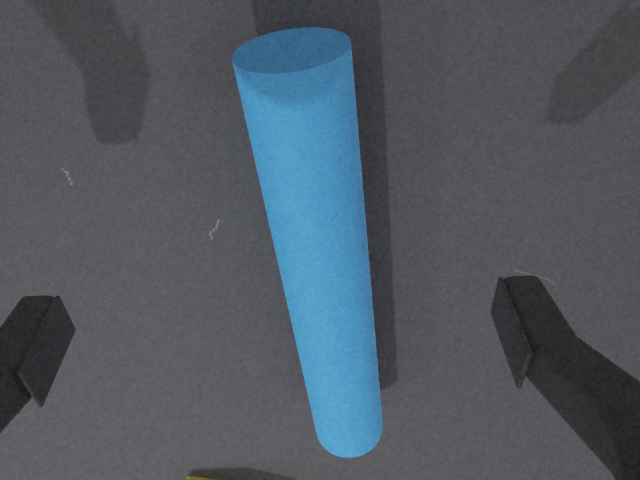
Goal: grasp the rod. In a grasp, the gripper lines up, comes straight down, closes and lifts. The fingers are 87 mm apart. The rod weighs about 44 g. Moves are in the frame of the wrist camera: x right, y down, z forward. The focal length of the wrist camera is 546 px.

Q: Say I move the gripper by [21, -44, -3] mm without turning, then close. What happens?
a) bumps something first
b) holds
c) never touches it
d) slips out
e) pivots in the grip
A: b

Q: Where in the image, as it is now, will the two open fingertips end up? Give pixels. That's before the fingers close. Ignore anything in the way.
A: [165, 93] and [603, 73]

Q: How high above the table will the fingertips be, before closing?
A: 9 mm
